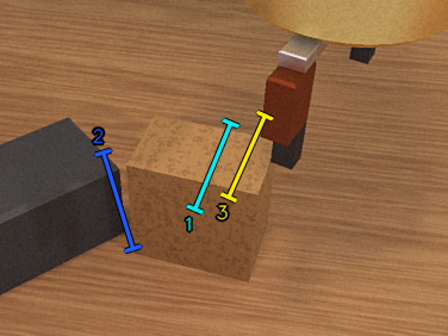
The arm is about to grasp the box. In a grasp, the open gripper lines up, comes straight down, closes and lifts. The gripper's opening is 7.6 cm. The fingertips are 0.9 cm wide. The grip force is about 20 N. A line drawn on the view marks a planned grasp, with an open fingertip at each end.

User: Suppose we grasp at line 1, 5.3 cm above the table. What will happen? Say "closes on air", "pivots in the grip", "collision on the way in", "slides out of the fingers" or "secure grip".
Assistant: secure grip
